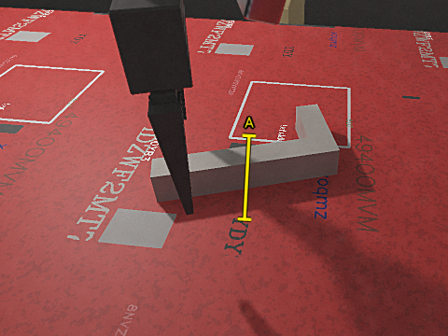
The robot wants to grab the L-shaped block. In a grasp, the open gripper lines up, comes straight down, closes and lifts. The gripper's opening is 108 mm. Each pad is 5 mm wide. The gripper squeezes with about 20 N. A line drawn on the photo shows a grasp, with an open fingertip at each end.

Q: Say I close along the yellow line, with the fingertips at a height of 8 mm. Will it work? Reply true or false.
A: true
